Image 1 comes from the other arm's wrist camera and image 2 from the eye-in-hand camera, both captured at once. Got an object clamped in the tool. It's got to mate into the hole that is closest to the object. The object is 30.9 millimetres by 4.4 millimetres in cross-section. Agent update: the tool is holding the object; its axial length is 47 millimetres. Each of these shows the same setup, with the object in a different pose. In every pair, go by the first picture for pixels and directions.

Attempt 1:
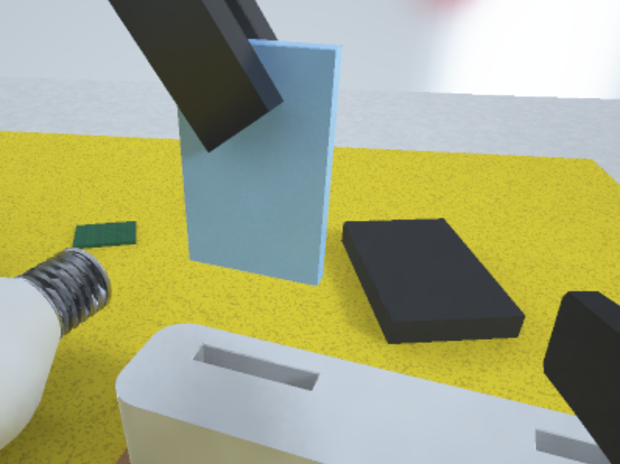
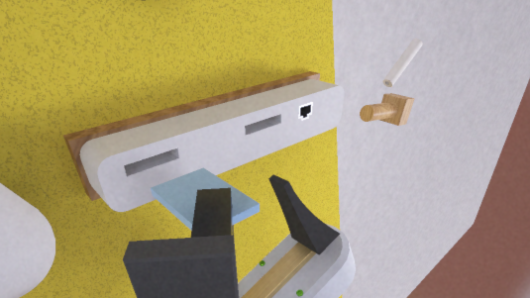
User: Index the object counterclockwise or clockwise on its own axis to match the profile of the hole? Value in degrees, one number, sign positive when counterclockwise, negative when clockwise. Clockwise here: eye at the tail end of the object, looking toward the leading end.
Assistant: 0.0
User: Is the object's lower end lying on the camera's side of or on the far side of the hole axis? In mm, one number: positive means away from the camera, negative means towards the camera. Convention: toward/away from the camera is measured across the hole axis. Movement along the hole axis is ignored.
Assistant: 0.0
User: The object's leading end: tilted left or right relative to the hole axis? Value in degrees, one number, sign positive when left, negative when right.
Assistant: 0.0
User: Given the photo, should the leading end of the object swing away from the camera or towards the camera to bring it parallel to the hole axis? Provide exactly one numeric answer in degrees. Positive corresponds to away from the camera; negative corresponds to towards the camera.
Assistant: 0.0
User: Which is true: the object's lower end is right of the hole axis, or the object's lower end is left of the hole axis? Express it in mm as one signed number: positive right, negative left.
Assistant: 0.0
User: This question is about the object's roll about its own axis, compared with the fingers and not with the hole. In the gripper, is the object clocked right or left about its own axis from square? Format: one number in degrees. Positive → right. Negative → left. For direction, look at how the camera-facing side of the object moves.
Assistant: 0.0
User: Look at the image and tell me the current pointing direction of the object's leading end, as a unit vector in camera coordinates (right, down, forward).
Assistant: [-0.01, 0.82, 0.58]
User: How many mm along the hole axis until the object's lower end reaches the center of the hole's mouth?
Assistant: 29.4 mm

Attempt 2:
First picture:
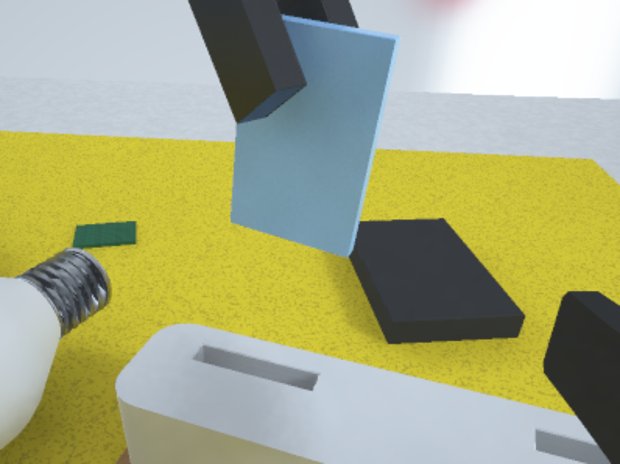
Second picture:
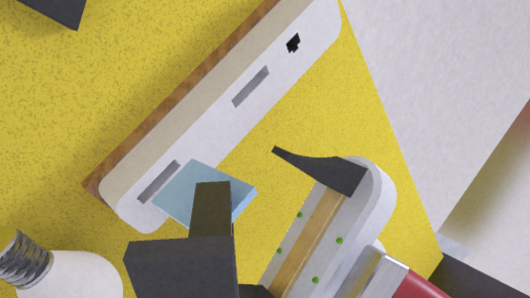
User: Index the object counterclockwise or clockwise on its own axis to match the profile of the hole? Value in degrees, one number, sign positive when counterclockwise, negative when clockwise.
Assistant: 3.5
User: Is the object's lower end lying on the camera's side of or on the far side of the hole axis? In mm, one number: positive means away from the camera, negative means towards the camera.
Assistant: 12.9
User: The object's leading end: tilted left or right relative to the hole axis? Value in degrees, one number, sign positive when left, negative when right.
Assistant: 4.9
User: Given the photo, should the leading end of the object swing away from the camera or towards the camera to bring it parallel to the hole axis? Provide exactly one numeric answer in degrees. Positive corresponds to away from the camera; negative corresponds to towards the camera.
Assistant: -2.1
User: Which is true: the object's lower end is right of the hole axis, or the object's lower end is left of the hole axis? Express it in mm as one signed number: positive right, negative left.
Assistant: 8.3
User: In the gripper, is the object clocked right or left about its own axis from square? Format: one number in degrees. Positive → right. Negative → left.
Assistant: 25.5
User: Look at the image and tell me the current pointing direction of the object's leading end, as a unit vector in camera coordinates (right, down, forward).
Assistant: [-0.09, 0.79, 0.61]
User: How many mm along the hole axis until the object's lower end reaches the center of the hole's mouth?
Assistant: 31.1 mm
